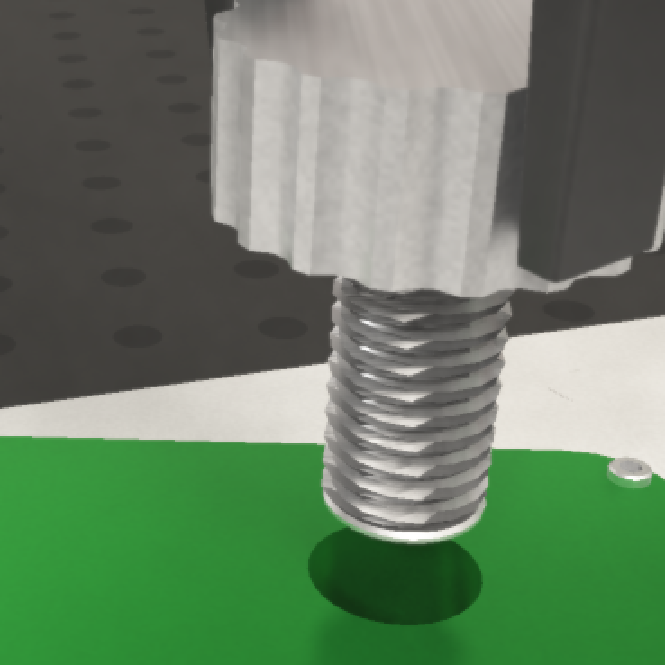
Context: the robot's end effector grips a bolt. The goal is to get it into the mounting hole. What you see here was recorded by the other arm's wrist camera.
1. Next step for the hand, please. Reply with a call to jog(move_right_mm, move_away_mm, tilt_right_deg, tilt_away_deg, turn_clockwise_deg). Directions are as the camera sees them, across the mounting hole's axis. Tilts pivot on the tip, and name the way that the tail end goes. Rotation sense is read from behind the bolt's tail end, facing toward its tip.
jog(-0.2, 0.5, 0, 0, 0)

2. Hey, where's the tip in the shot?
(401, 500)

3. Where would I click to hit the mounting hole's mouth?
(394, 571)

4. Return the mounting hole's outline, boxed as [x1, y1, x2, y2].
[308, 522, 482, 624]

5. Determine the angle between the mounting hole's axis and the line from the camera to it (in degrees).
54 deg

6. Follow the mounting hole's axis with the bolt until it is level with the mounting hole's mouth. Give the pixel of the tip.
(395, 574)

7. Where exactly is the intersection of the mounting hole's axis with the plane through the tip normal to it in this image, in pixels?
(400, 498)

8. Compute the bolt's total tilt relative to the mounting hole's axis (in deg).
0 deg
